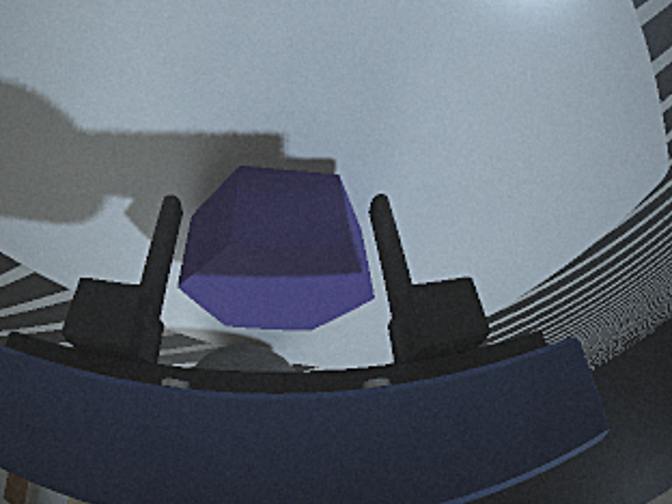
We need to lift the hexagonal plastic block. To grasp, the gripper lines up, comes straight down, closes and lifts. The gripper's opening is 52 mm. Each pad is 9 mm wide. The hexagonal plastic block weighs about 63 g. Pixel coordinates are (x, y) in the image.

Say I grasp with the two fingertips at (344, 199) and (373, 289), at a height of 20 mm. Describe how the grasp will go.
It slips out as the fingers close.
